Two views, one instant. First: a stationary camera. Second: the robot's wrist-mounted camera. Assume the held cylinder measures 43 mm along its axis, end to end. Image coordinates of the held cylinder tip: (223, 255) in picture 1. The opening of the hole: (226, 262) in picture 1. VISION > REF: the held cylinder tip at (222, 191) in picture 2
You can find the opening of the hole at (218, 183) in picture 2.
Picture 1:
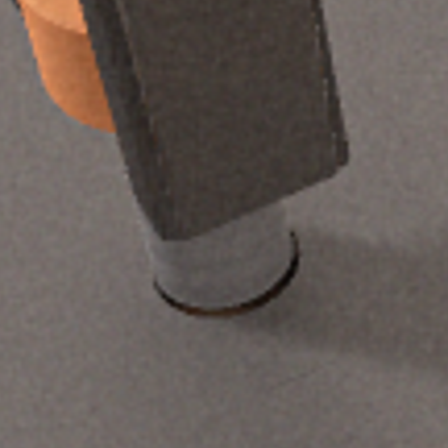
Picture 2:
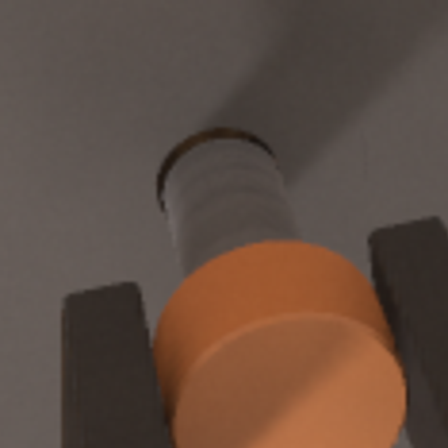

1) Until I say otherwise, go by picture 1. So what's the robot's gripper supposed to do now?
It's lined up and straight, so guide it straight in.
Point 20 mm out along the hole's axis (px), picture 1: (194, 125)
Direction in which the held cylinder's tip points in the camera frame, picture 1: [-0.01, 0.74, 0.68]
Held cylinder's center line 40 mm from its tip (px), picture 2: (286, 401)
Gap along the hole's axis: 1 mm
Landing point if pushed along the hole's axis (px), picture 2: (220, 184)
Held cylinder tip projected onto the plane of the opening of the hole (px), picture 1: (225, 264)
